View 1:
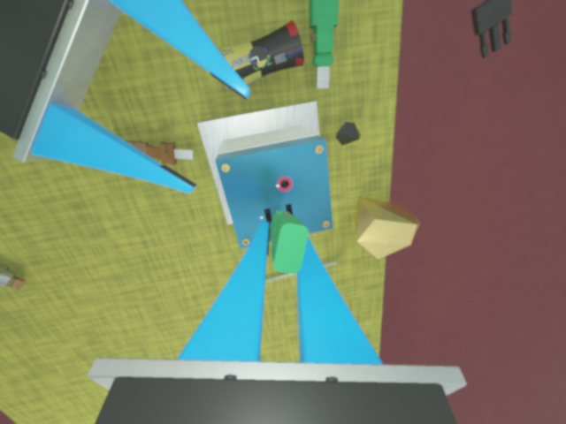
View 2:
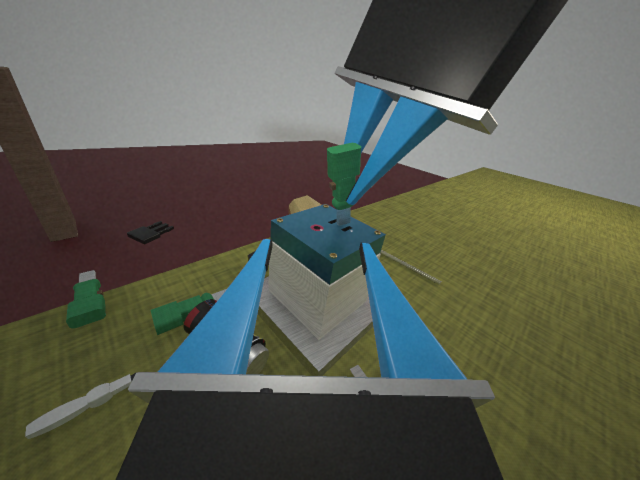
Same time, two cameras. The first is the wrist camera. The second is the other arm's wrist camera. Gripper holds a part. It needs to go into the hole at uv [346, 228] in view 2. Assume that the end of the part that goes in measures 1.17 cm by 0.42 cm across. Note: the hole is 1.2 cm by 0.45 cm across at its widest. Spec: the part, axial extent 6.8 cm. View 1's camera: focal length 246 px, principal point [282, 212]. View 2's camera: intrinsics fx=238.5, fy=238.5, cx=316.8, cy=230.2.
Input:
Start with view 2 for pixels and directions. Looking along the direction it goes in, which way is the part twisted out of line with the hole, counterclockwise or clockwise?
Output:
It's twisted 22° clockwise out of line.

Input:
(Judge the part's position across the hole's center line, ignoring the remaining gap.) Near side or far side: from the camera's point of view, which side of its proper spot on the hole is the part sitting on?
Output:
Far side

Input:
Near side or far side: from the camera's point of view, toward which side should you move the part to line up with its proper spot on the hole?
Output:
Near side

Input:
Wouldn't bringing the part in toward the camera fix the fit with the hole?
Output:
Yes

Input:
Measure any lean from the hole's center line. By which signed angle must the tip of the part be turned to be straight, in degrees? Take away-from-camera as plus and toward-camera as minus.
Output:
-12°

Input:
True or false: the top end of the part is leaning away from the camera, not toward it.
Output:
False

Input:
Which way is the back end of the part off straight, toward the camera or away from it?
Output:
Toward the camera, by 12°.

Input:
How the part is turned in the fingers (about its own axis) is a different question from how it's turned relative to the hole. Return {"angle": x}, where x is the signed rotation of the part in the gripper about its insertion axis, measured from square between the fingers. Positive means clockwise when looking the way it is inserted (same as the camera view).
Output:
{"angle": 9}

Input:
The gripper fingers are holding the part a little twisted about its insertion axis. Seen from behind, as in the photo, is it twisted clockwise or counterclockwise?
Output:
Clockwise

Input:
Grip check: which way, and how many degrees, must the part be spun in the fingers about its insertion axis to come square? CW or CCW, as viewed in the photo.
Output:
CCW 9°

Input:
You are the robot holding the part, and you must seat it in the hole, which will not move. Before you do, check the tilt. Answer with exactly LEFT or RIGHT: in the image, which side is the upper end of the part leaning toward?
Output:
LEFT

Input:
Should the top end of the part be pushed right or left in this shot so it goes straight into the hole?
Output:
Right.

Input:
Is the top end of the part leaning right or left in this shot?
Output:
Left.

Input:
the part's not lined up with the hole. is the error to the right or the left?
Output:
to the left
